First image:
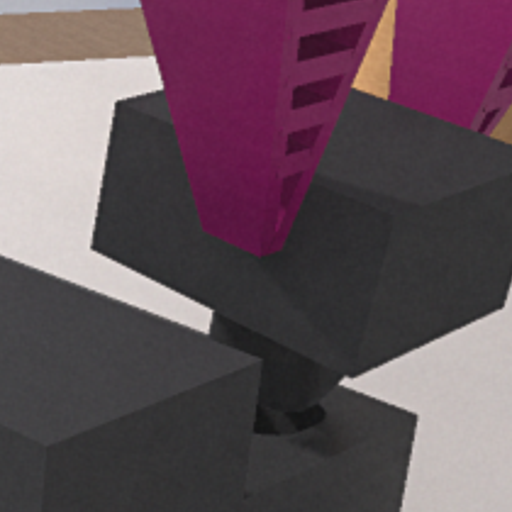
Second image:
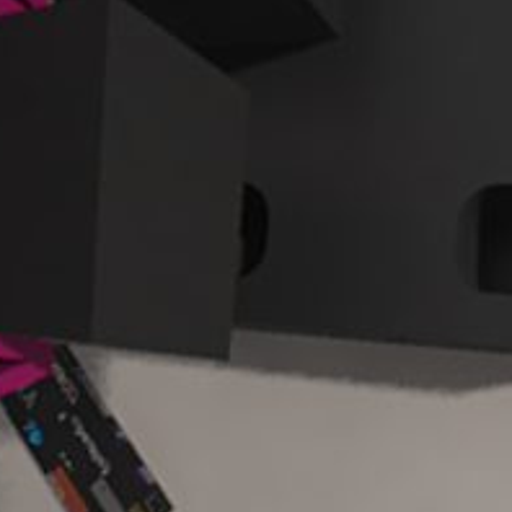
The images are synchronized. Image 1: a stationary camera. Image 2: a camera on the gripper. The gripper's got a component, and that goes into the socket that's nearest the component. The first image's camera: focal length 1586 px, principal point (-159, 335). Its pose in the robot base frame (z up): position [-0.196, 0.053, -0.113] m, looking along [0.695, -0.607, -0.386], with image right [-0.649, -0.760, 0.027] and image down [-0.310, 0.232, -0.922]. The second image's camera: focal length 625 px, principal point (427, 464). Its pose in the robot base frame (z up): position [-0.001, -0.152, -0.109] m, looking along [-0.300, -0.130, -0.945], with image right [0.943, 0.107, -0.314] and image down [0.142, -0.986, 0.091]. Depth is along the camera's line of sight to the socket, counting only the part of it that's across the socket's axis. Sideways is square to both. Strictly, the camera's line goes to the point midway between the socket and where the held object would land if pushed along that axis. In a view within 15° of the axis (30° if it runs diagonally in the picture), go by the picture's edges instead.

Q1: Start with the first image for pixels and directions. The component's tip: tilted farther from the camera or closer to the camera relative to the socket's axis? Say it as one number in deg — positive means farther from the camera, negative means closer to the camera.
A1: +4
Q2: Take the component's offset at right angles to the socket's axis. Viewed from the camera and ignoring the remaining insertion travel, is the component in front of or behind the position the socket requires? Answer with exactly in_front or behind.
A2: behind
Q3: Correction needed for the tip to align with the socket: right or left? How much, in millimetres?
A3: Left, 2.9 mm
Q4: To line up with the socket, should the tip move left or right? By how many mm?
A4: Left, 2.9 mm
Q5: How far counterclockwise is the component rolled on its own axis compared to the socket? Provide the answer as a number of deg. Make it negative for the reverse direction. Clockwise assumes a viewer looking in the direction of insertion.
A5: 0
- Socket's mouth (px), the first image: (245, 401)
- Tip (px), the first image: (268, 386)
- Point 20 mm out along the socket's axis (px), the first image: (263, 271)
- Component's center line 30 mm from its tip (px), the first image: (313, 198)
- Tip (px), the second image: (211, 258)
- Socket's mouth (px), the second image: (216, 229)
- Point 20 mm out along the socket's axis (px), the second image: (133, 194)
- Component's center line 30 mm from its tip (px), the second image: (54, 205)
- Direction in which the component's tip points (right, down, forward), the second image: [0.41, -0.05, 0.91]
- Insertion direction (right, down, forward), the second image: [0.31, -0.09, 0.95]
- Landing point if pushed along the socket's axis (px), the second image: (214, 259)
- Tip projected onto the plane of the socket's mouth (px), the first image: (267, 391)
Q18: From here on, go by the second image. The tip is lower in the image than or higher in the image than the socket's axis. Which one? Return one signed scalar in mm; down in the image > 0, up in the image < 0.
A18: +5.2
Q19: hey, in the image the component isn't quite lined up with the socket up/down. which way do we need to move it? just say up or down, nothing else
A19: up
